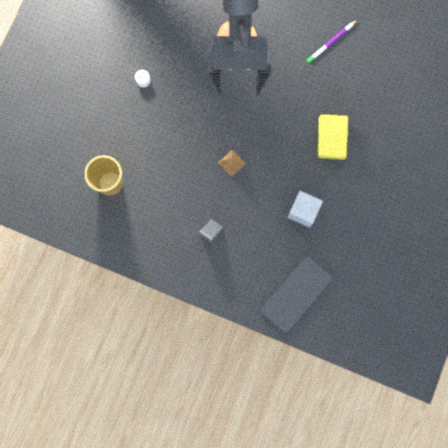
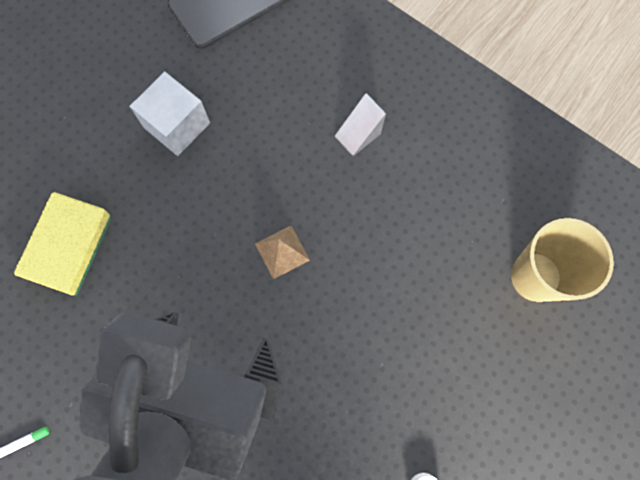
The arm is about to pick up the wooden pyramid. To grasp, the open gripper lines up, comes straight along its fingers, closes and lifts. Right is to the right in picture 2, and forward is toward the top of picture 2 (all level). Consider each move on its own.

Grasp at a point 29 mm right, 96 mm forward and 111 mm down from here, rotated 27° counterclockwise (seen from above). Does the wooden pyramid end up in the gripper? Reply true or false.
true

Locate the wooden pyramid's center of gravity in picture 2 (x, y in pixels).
(281, 249)

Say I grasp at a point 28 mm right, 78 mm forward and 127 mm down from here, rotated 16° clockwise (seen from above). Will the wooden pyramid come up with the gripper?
No

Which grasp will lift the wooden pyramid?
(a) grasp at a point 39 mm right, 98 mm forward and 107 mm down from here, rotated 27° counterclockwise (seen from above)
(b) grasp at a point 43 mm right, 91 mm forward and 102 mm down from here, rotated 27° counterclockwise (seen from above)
(a)
